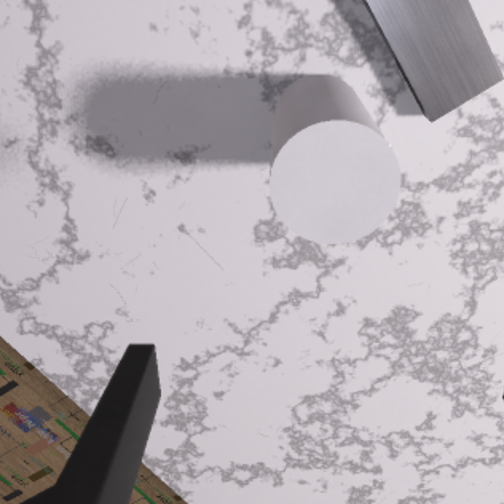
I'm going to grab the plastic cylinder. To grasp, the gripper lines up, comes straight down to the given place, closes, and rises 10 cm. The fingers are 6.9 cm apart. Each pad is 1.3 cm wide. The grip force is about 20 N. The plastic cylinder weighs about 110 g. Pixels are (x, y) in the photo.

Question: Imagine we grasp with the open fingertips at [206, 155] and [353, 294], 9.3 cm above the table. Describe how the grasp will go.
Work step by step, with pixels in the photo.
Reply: Way in: clear.
Between the pads: nothing. They close 0.4 cm short of it.
Answer: The fingers miss it, and close on air.
